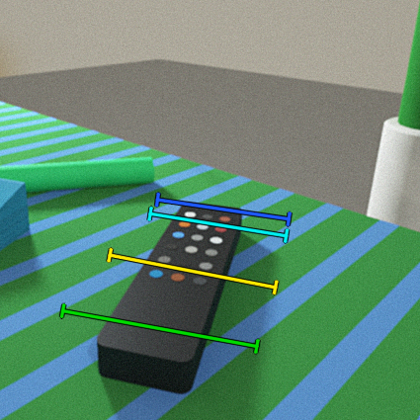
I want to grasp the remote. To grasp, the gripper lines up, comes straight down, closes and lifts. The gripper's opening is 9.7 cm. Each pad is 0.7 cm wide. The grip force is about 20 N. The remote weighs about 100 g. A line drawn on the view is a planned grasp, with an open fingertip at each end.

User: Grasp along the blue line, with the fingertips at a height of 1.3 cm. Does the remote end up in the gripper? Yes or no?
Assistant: No
